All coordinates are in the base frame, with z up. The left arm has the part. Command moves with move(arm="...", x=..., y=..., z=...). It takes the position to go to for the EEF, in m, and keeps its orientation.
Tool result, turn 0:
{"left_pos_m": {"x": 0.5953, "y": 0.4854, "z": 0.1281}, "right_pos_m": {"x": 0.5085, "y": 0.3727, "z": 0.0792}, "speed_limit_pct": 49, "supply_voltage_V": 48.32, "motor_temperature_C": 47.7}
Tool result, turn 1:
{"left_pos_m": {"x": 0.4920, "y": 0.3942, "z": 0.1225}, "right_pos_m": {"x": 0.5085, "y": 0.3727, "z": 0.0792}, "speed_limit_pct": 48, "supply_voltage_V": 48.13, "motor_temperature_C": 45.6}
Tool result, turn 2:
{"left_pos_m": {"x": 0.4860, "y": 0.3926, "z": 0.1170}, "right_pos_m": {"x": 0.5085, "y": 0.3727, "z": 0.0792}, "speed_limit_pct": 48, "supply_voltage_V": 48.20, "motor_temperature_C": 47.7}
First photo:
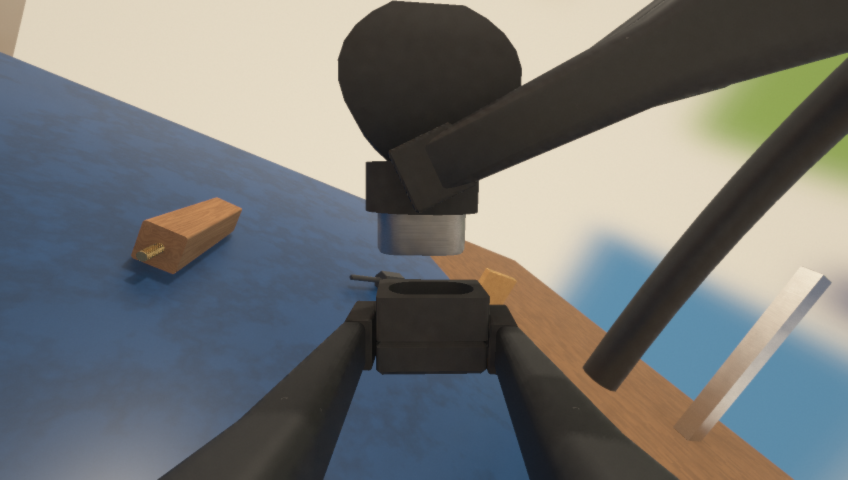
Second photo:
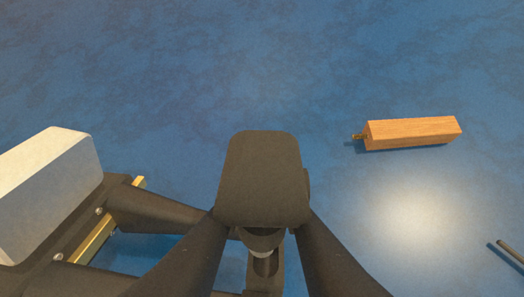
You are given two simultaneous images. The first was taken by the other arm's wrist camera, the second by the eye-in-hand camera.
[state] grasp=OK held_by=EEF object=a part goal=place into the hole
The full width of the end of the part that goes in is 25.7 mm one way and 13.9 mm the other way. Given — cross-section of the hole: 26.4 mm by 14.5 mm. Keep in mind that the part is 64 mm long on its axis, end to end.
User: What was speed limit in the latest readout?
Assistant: 48%
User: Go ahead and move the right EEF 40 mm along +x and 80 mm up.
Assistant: move(arm="right", x=0.5485, y=0.3727, z=0.1592)
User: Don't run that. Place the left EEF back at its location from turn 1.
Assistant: move(arm="left", x=0.4920, y=0.3942, z=0.1225)
